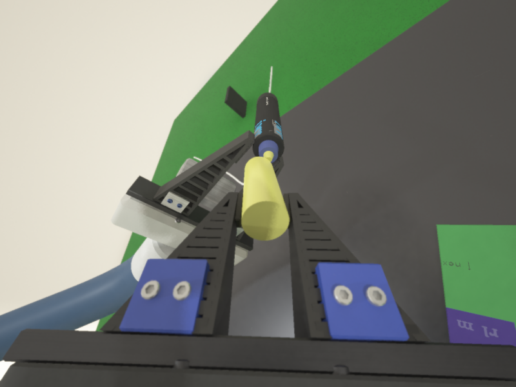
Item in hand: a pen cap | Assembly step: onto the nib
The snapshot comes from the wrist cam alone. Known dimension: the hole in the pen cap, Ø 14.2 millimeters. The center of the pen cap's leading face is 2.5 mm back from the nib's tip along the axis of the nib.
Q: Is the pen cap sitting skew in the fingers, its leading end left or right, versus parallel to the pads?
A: left

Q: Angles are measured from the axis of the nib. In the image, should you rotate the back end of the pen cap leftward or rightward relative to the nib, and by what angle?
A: Leftward, 4°

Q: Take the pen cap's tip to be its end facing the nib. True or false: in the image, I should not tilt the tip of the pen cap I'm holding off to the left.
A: True

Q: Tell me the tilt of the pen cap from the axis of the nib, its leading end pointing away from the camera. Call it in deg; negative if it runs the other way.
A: 16

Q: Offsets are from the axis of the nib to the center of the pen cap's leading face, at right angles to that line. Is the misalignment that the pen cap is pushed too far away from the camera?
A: Yes

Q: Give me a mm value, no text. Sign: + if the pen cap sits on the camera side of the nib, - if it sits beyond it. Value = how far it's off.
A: -5.9
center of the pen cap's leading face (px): (258, 170)
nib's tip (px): (268, 159)
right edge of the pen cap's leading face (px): (272, 170)
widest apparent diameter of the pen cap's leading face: 28 px
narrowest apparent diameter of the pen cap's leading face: 26 px
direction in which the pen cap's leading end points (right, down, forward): [-0.04, -0.45, 0.89]
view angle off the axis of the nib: 33°
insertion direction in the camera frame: [0.03, -0.68, 0.74]
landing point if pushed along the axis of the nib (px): (258, 167)
